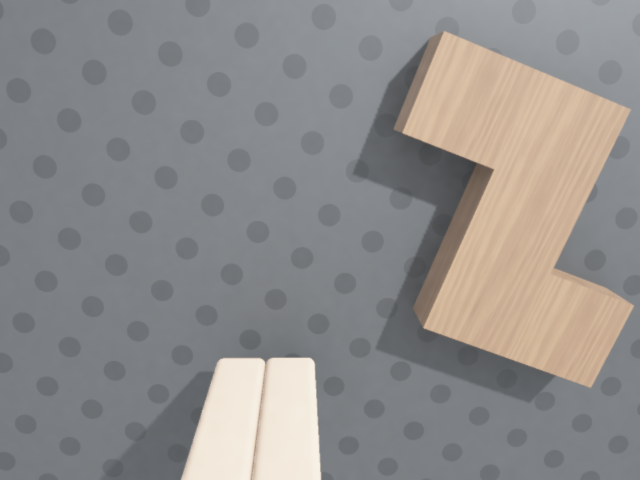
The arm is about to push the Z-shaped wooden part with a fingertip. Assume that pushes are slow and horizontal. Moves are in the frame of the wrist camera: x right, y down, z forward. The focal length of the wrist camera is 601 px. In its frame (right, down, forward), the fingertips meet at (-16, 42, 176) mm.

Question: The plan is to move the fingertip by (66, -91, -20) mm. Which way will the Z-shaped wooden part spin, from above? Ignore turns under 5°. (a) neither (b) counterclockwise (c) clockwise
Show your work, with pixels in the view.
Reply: The push goes from (266, 382) to (514, 51).
In the view, it goes mostly up.
The center of mass is at (512, 217).
The push's line passes left of the center of mass.
Pushing up, left of the center of mass, turns it clockwise.
Answer: c

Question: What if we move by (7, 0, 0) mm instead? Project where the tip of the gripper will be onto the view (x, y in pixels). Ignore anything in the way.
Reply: (289, 382)
